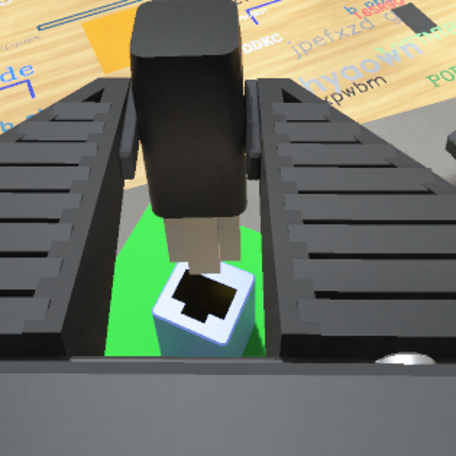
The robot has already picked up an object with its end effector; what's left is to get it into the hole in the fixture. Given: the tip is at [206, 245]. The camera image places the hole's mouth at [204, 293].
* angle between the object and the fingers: 91 deg
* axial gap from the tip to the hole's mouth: 32.1 mm
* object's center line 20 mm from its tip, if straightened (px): [199, 170]
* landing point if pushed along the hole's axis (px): [213, 333]

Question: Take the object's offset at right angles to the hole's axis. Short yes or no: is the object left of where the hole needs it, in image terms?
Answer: No

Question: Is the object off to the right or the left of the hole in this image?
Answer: The right

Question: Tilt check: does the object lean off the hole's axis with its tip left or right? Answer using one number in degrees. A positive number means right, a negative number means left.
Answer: 0

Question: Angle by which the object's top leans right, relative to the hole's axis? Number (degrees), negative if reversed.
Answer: 0

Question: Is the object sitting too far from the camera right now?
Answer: No

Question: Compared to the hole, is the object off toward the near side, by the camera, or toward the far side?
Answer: Toward the near side, 8.4 mm.

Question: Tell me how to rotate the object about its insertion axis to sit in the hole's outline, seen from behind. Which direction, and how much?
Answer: Clockwise, 24 degrees

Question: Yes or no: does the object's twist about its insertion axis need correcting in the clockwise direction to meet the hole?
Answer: Yes

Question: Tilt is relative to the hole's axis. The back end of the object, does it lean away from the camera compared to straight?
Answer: Yes

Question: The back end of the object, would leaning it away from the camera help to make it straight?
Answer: No
